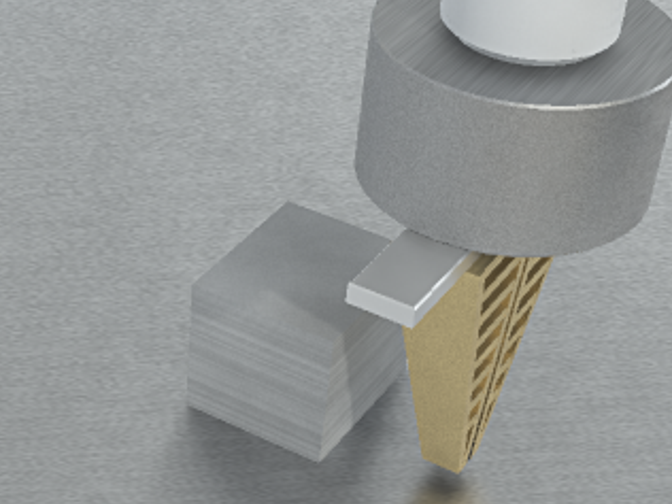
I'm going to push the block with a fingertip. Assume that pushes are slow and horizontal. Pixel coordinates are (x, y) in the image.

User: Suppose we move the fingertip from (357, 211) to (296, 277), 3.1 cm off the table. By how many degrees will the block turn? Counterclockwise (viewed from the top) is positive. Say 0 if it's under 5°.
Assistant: 7
